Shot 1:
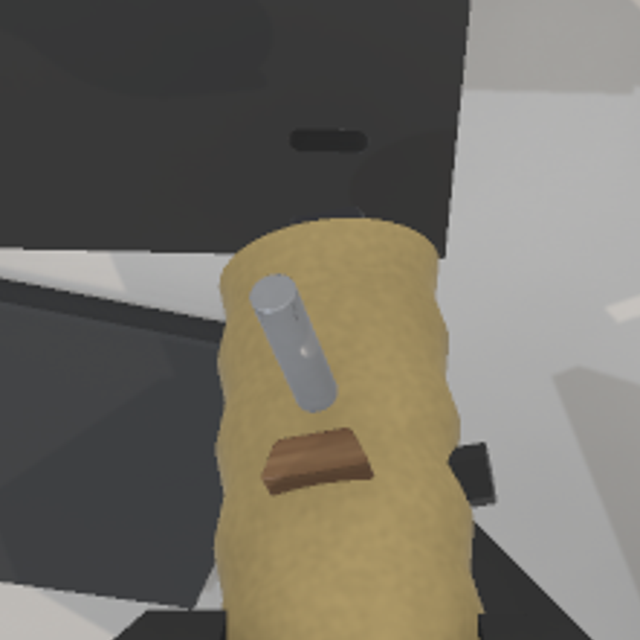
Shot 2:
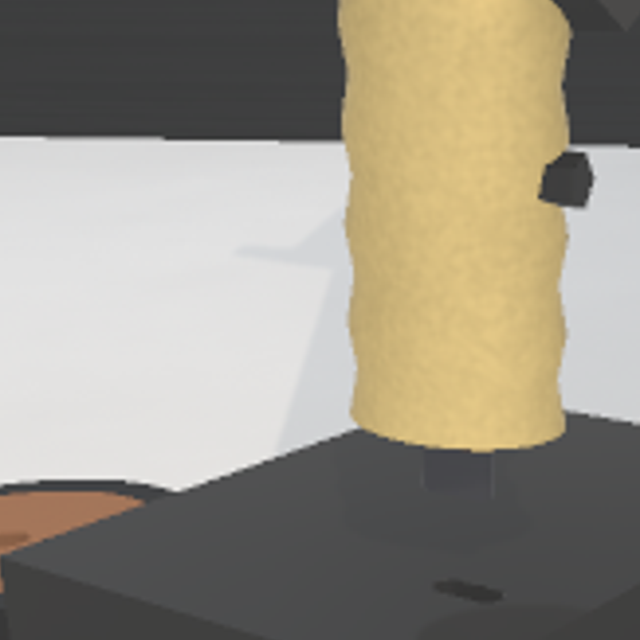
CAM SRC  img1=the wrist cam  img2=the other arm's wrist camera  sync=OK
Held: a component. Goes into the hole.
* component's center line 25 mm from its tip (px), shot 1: (343, 527)
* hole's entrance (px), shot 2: (468, 590)
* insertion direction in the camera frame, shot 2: [0.02, 0.95, 0.30]
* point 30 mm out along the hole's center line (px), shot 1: (311, 485)
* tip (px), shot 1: (325, 217)
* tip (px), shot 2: (458, 492)
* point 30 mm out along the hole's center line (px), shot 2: (438, 174)

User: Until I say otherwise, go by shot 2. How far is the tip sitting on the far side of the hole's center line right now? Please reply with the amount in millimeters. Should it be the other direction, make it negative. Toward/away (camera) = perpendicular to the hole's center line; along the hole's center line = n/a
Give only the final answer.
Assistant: -0.3

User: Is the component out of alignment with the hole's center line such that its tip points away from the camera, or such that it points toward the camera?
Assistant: away

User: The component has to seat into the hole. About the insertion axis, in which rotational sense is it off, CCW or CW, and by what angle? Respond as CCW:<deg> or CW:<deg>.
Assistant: CCW:13
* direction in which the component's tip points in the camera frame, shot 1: [-0.08, -0.75, 0.66]

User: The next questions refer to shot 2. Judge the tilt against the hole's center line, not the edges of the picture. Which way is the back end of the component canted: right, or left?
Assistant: It's canted right.

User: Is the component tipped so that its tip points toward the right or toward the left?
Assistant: Its tip points toward the left.
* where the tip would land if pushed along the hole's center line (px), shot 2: (465, 592)
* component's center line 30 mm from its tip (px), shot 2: (454, 61)
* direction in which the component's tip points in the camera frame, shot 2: [-0.05, 0.94, 0.34]
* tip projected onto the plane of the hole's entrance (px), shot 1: (329, 145)
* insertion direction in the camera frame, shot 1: [0.00, -0.75, 0.66]
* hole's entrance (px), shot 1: (328, 141)
